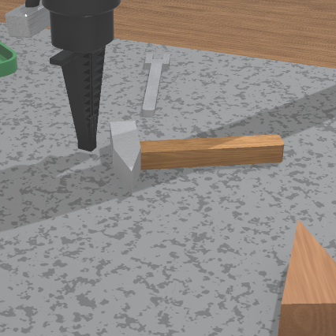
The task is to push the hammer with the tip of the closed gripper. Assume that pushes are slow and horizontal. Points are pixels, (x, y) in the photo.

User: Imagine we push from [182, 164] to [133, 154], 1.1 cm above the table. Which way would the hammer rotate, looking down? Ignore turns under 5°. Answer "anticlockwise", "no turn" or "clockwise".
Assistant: anticlockwise
